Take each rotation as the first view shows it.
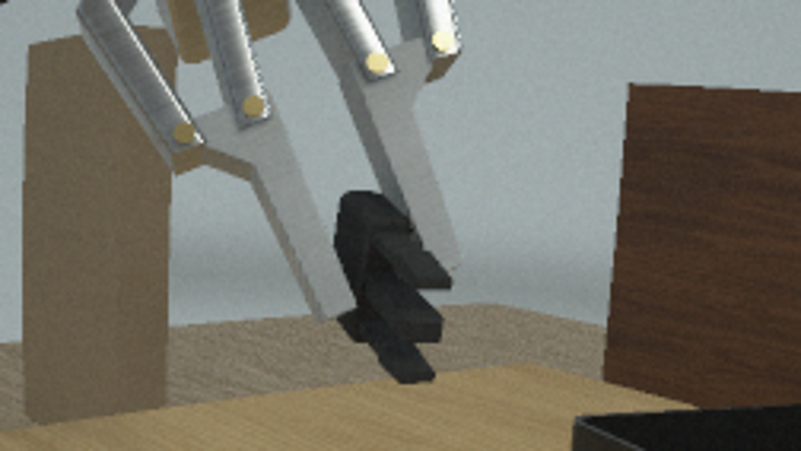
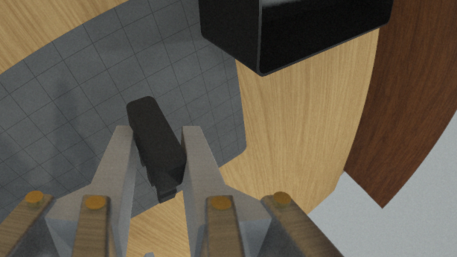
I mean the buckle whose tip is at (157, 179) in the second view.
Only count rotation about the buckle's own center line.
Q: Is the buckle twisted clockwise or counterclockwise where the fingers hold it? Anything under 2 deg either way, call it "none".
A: Clockwise

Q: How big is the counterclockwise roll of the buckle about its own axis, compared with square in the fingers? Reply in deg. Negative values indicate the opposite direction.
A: -24
